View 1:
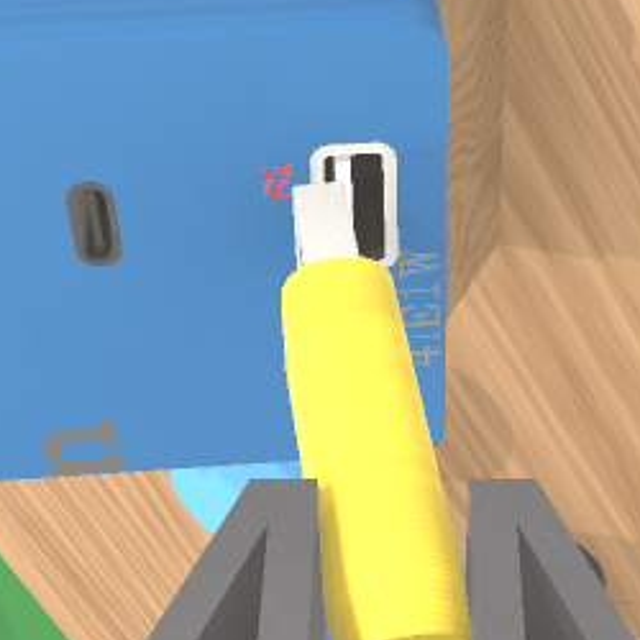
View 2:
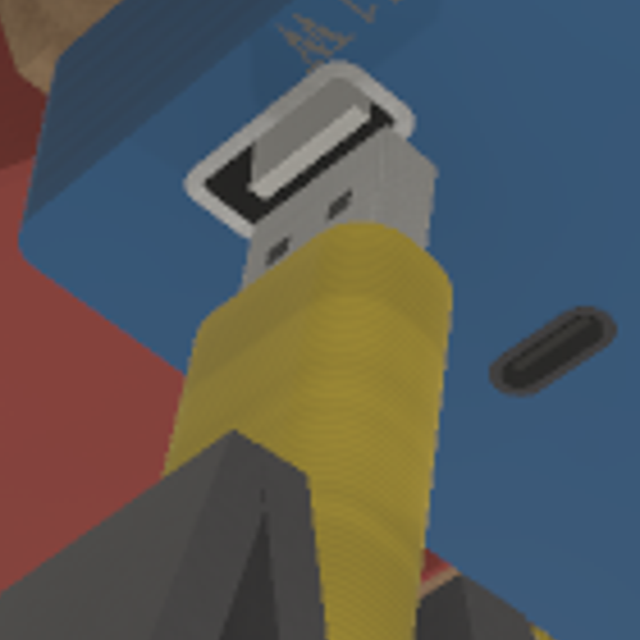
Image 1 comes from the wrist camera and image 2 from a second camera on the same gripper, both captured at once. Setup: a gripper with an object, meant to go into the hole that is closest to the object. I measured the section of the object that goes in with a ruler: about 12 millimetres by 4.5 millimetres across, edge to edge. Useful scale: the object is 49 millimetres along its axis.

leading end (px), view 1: (319, 233)
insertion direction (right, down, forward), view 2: [0.06, -0.65, 0.76]
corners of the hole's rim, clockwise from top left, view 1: (322, 155), (382, 152), (385, 260), (329, 263)
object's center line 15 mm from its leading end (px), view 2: (317, 348)
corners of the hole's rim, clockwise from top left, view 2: (199, 184), (339, 72), (400, 121), (259, 230)
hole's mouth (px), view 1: (355, 209)
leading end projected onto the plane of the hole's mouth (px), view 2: (345, 175)

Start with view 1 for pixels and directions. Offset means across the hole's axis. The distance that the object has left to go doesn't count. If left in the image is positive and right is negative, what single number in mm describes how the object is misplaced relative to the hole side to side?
+3 mm

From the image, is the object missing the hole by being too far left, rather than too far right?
Yes
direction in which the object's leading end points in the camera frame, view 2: [0.12, -0.60, 0.79]
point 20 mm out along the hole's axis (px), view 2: (278, 373)

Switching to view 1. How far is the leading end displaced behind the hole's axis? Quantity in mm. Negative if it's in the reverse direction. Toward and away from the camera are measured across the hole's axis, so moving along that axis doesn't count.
1

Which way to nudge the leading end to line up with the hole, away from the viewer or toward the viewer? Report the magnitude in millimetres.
1 mm toward
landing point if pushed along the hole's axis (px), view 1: (318, 219)
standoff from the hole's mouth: 2 mm
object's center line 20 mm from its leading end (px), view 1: (351, 393)
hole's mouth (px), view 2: (298, 153)
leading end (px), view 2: (344, 196)

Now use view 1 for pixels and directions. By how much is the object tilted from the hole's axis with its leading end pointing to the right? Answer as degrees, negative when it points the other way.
-5

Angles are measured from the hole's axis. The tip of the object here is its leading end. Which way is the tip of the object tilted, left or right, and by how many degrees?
Left, 5 degrees
